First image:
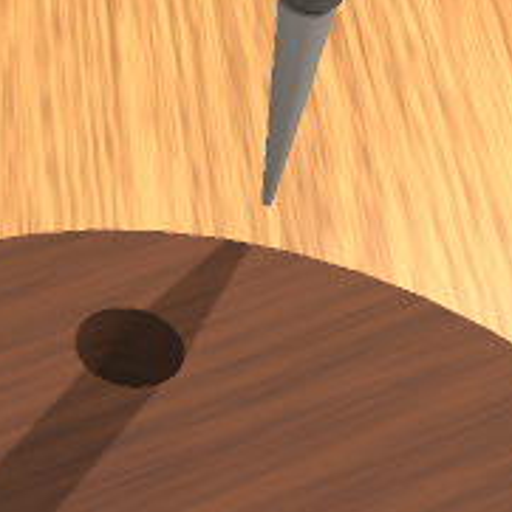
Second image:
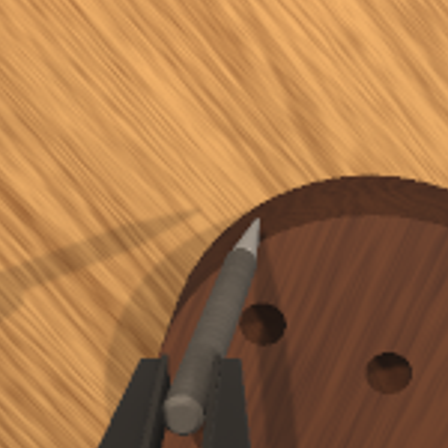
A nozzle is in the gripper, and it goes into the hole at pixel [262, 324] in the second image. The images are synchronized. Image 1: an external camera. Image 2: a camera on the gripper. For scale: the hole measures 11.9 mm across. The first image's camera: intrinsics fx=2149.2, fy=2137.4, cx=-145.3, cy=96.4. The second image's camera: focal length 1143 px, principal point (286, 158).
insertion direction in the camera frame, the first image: [-0.05, 0.76, 0.64]
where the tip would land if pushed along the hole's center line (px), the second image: (257, 218)
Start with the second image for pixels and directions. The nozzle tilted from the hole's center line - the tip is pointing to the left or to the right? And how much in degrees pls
3° right
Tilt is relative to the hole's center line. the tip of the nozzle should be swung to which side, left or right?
left
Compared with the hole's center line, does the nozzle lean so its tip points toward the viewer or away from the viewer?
away
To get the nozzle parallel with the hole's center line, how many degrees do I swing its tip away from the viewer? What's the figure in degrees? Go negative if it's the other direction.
-2
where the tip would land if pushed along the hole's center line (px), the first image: (264, 212)
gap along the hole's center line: 1.6 mm
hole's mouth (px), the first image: (129, 346)
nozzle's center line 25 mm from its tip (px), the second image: (243, 256)
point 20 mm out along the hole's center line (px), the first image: (155, 211)
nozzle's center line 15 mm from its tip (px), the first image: (287, 99)
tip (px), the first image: (266, 202)
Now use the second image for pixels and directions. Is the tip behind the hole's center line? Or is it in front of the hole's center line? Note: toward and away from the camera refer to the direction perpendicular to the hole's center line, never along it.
in front
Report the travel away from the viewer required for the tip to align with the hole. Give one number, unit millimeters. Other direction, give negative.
27.7
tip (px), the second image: (257, 221)
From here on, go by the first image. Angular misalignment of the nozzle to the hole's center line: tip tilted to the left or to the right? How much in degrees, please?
1° right
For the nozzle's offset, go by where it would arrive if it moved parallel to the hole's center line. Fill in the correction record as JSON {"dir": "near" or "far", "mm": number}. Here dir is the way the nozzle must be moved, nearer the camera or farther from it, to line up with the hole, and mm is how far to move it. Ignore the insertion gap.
{"dir": "near", "mm": 26.0}
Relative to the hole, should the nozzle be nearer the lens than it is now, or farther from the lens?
Nearer
